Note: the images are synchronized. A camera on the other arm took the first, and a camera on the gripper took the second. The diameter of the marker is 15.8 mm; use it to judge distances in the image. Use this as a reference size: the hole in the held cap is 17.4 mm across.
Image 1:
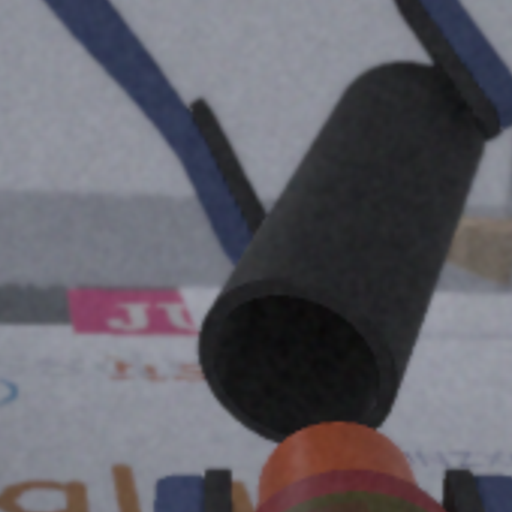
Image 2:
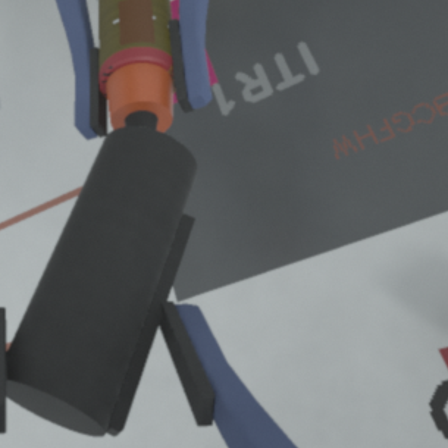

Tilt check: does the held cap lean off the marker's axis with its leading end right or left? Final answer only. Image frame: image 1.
Left
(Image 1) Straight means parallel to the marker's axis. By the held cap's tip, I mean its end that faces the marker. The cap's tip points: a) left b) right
a
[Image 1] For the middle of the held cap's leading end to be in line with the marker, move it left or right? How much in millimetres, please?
2.3 mm right
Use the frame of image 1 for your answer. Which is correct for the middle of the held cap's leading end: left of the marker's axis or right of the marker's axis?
Left
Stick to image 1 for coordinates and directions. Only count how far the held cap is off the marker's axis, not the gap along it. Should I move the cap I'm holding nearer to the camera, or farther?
I should move it farther.
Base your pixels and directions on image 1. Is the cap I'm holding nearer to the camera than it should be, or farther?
It's nearer than it should be.
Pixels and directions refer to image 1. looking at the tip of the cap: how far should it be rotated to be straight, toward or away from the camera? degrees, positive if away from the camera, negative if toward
-6°
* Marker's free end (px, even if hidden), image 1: (329,448)
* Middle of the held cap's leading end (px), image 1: (294,369)
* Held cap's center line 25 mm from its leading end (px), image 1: (354,245)
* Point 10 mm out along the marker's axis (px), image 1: (321,396)
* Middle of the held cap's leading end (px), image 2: (149,157)
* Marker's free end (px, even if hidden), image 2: (142,145)
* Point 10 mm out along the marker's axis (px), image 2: (145,182)
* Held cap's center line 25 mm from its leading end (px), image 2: (109,256)
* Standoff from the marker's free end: 7.2 mm
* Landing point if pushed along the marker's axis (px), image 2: (147,131)
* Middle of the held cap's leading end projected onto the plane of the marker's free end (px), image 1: (298,405)
